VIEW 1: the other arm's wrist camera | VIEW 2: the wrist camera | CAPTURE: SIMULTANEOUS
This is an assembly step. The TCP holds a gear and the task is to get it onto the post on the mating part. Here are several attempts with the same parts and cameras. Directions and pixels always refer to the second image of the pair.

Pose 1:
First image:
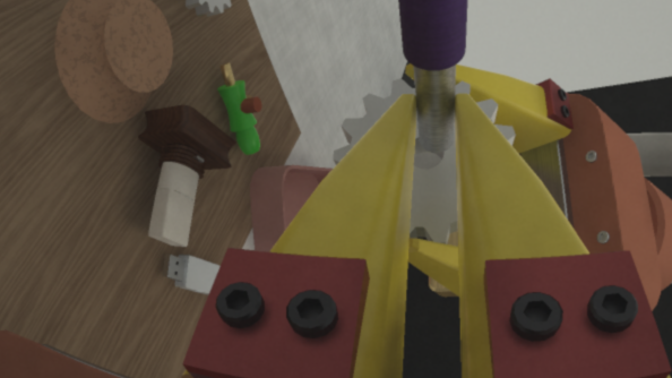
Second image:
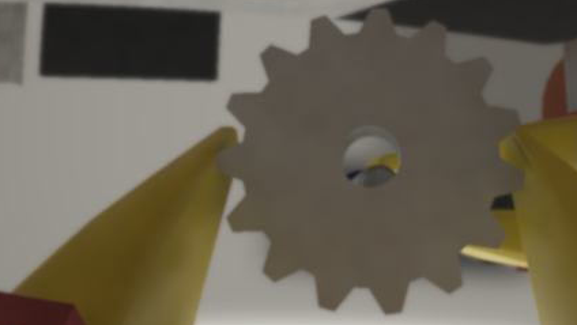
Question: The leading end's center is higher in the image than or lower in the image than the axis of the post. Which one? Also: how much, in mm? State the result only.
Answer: 3 mm higher
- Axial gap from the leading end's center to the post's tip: 11 mm

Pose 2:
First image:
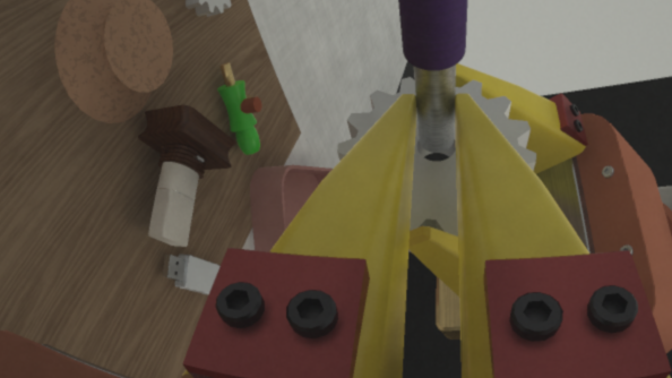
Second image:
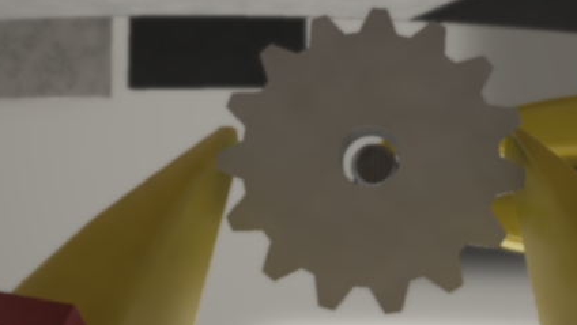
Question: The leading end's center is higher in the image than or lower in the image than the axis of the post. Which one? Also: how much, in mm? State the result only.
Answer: 0 mm
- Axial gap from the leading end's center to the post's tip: 3 mm

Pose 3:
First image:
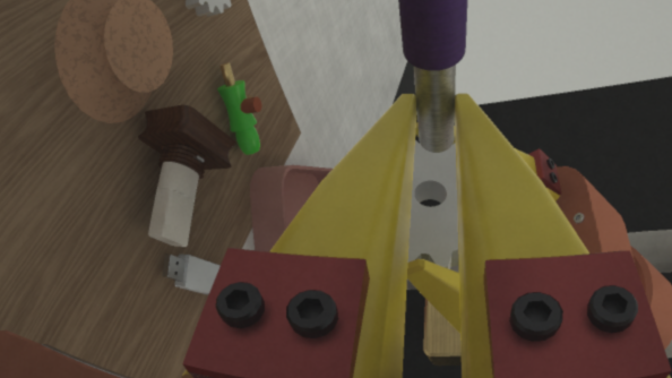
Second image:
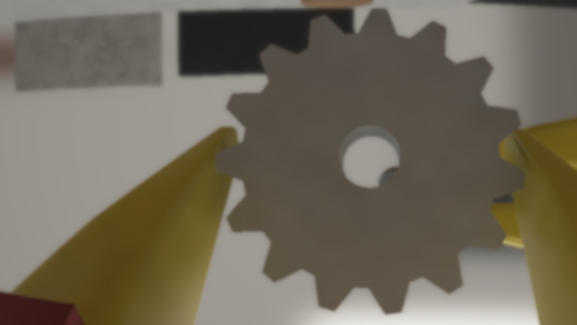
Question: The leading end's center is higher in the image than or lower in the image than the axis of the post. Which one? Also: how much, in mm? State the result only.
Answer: 3 mm higher
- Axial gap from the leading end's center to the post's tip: 33 mm

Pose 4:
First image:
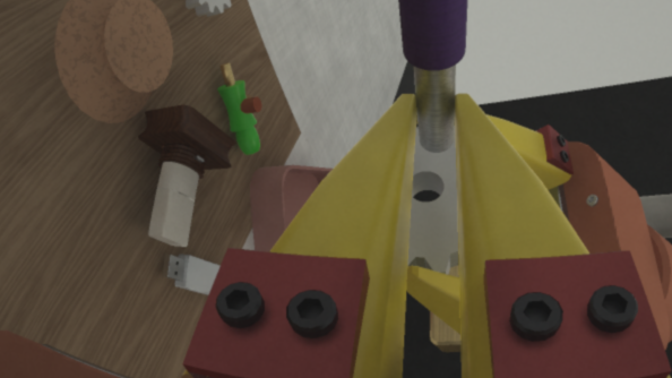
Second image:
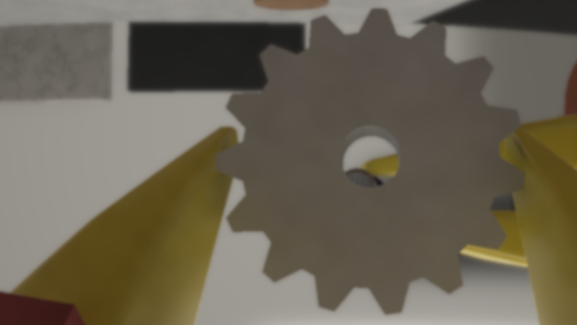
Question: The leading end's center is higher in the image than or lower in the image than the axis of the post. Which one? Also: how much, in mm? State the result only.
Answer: 3 mm higher
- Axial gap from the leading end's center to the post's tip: 18 mm

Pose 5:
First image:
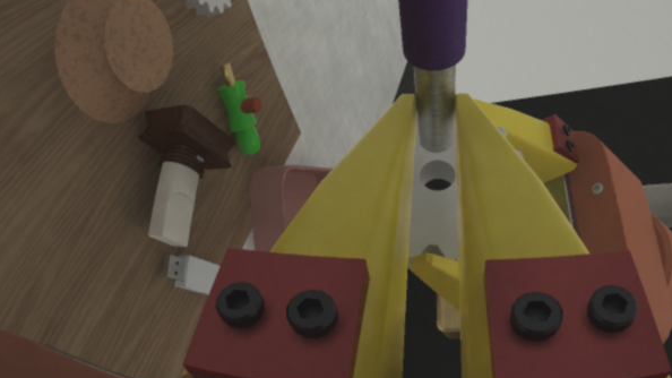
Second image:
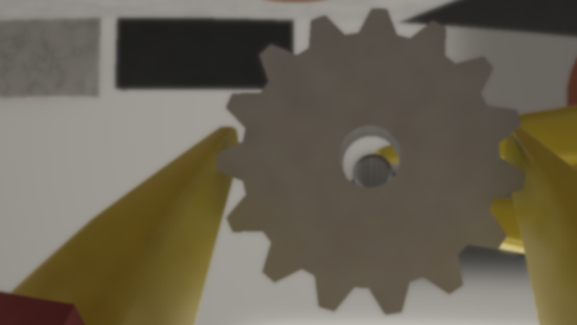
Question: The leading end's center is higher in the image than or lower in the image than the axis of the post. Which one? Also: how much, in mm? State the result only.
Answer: 0 mm
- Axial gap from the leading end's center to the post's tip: 18 mm

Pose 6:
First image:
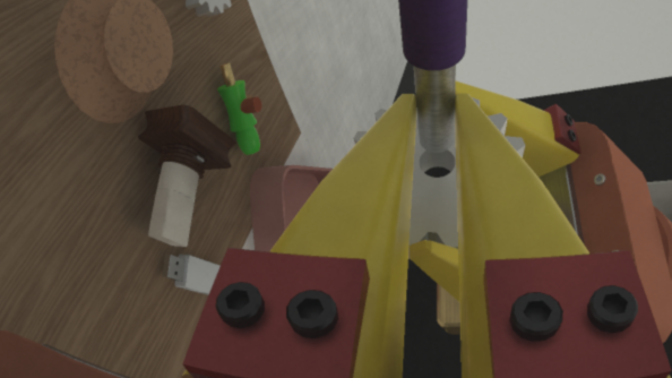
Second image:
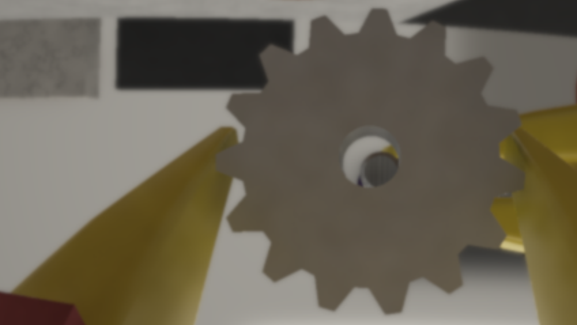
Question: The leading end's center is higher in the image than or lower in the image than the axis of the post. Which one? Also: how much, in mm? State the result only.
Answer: 0 mm
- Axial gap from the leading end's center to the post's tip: 14 mm
